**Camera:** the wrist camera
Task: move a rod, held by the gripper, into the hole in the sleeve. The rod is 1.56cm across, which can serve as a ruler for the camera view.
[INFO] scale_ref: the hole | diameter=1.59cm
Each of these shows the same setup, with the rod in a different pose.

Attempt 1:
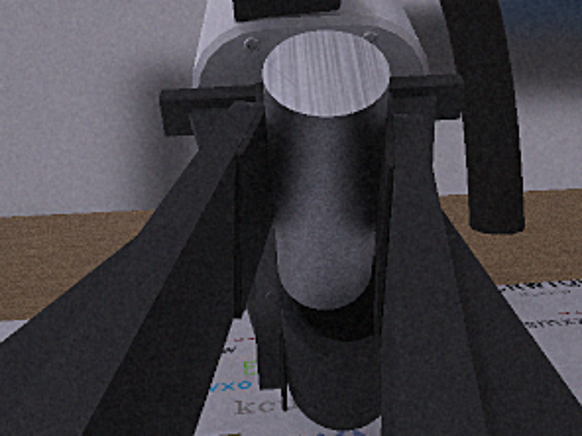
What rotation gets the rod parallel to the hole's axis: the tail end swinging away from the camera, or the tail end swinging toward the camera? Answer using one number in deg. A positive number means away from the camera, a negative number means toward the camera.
0

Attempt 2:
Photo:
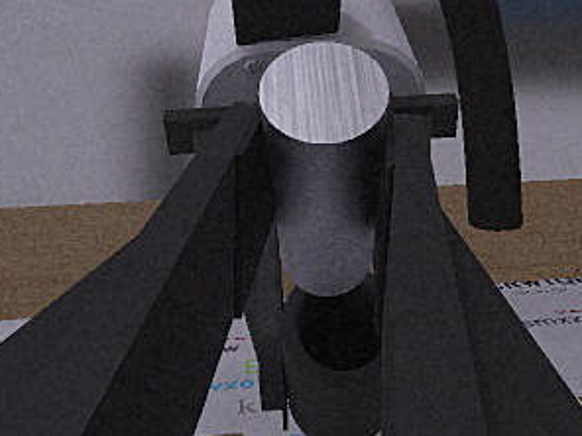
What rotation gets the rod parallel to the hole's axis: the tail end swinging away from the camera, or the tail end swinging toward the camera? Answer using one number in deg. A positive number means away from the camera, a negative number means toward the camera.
6

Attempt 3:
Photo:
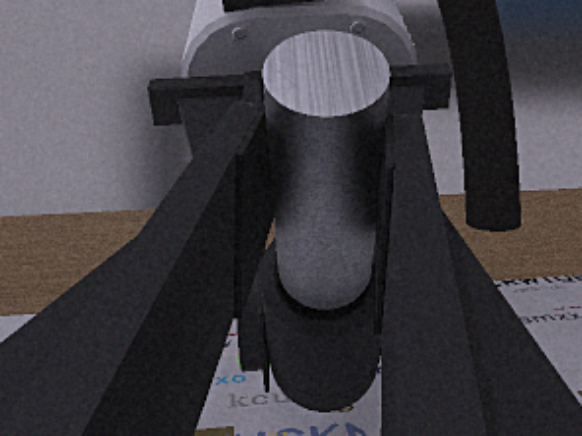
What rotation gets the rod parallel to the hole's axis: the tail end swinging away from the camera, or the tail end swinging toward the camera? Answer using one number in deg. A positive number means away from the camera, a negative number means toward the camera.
0
